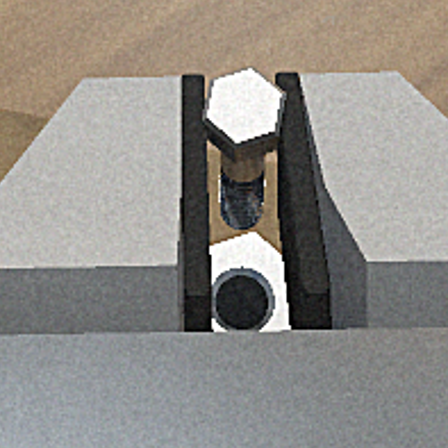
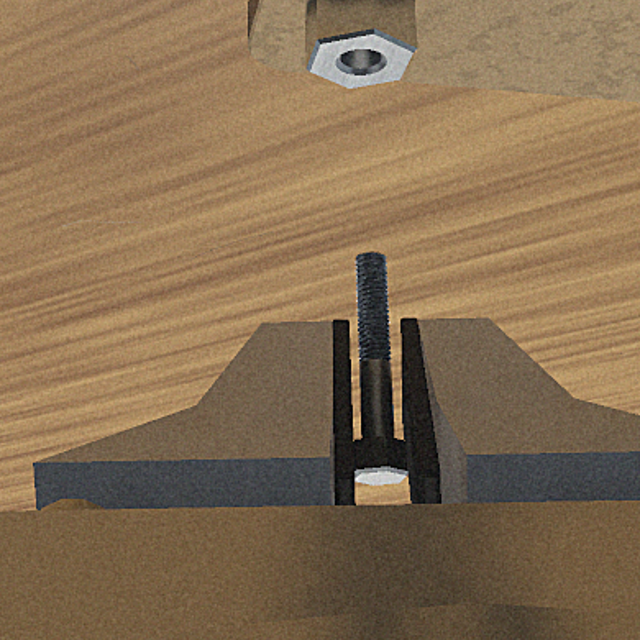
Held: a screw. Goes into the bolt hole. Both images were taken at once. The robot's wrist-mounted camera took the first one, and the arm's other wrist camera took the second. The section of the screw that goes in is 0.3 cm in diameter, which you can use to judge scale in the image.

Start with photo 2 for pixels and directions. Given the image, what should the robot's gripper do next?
It's lined up and straight, so slide it straight in.
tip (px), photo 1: [241, 210]
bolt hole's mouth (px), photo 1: [241, 300]
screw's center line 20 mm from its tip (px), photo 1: [244, 106]
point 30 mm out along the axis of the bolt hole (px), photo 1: [246, 173]
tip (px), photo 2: [370, 257]
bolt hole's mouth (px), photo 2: [361, 62]
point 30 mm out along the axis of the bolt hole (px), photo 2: [372, 350]
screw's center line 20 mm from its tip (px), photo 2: [379, 475]
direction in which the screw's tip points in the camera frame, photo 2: [-0.01, -0.84, 0.54]
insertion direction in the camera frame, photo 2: [-0.01, -0.84, 0.54]
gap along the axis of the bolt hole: 20.9 mm
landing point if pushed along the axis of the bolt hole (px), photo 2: [363, 64]
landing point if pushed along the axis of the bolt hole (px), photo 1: [238, 294]
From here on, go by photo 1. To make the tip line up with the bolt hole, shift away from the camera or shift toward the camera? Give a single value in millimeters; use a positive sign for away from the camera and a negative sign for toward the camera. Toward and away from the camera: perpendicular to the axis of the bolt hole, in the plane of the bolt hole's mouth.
-0.5
